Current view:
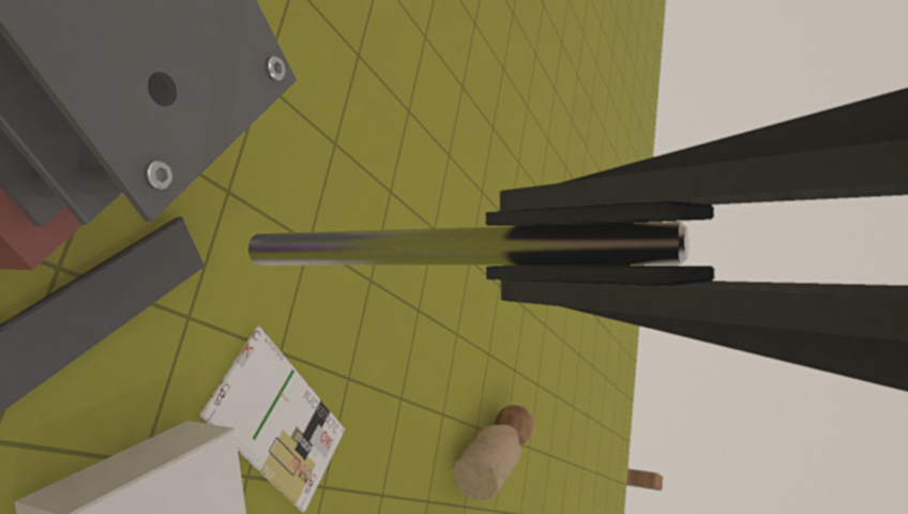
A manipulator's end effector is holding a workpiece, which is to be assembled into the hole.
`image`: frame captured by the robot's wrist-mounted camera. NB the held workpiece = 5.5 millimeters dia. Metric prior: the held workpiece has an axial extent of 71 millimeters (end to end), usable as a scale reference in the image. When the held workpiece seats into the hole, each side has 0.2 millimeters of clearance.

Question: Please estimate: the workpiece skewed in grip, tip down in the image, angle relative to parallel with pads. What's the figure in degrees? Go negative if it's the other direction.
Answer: 0
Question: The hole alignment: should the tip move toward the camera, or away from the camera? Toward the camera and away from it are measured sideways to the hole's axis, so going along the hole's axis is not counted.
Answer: toward
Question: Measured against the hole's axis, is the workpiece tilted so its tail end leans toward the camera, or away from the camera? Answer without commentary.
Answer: away
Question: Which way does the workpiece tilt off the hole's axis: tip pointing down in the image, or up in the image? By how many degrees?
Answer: 0 degrees
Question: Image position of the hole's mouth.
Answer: [162, 89]
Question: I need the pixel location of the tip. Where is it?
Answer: [256, 249]
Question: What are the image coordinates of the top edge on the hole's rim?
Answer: [159, 71]
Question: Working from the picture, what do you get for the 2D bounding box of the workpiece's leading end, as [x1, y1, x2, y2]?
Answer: [248, 237, 264, 261]
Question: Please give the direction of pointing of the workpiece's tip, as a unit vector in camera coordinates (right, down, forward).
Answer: [-0.90, 0.01, 0.43]
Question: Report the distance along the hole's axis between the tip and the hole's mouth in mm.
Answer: 11.8 mm
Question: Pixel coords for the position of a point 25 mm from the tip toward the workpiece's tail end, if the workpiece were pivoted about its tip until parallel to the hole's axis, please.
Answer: [375, 247]
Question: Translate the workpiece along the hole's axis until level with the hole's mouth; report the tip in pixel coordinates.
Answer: [208, 250]
